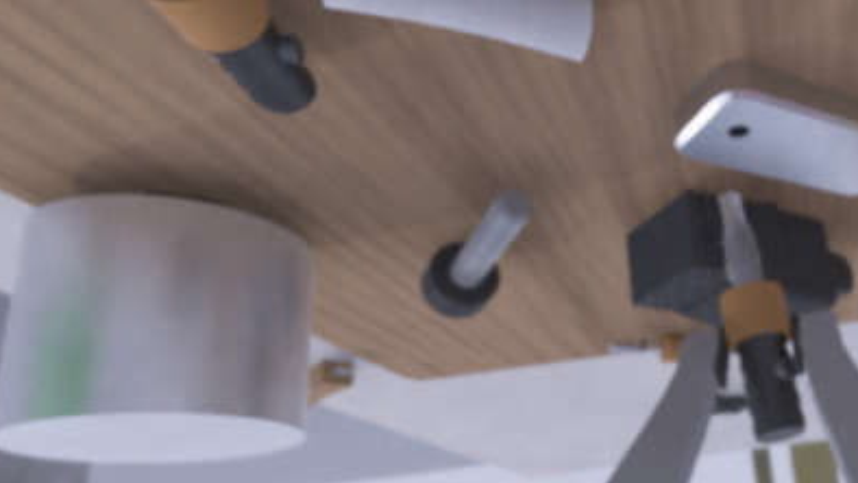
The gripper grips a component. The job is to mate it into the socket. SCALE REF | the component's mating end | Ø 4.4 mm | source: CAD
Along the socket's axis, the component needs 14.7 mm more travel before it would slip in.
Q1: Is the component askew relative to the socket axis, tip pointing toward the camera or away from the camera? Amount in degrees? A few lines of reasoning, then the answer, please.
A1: If it were straight, the component would be seen about 63° from end-on
It's seen about 58° from end-on
Its back end leans 63 - 58 = 5° toward the camera, so its tip points away from the camera
Answer: away, 5°
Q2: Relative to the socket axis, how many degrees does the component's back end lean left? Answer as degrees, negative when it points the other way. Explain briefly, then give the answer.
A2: Tip at (729, 197)
50 mm back along its center line: (777, 419)
If it were straight, that would be at (759, 426)
The difference has a component of 18.7 px right
At about 5.18 px/mm, that's 18.7 / 5.18 = 3.6 mm
Its back end leans asin(3.6 / 50) = 4° that way, so its tip points left
Answer: -4
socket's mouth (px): (739, 131)
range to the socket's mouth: 16.9 cm
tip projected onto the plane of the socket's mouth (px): (721, 137)
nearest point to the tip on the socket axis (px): (747, 191)
